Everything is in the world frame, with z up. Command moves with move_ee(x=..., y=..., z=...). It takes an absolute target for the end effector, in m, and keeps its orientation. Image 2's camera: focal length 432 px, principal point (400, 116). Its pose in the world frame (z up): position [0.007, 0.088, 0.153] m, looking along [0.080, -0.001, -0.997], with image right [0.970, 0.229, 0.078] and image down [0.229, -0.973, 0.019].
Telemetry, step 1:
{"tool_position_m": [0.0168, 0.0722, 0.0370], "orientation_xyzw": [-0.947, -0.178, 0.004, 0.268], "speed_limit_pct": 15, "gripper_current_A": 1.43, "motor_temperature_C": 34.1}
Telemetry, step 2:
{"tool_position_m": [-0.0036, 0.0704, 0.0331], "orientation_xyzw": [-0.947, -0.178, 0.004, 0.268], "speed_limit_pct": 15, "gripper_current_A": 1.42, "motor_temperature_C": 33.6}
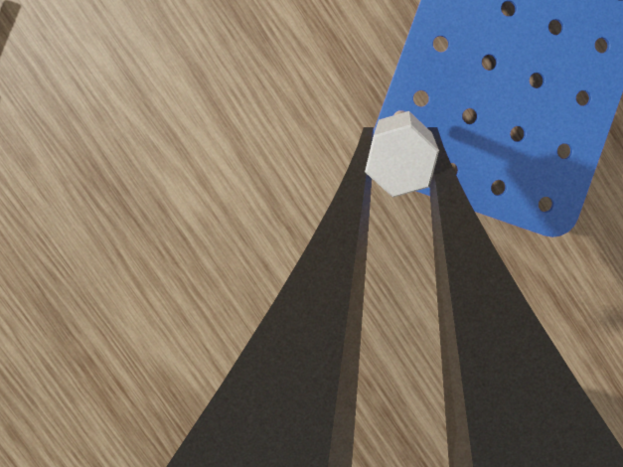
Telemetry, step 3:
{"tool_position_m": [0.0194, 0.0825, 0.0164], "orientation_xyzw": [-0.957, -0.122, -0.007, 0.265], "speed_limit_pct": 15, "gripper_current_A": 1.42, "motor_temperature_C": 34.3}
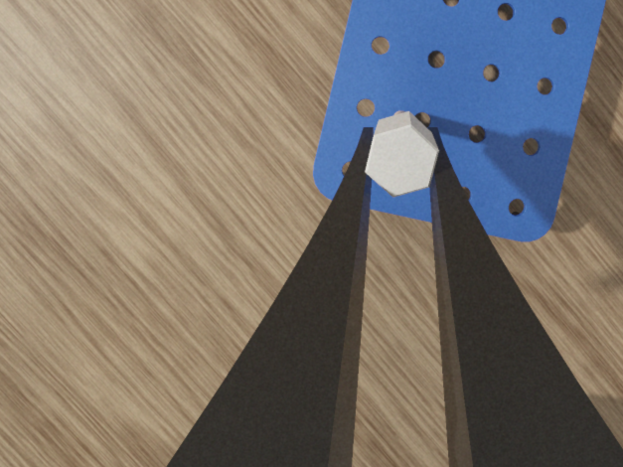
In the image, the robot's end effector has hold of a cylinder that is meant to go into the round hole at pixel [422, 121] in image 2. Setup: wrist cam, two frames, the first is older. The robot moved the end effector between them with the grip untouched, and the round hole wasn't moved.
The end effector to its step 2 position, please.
move_ee(x=-0.0036, y=0.0704, z=0.0331)

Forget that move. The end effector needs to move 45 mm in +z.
move_ee(x=0.0194, y=0.0825, z=0.0614)

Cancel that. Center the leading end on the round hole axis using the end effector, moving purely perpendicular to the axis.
move_ee(x=0.0294, y=0.0833, z=0.0164)
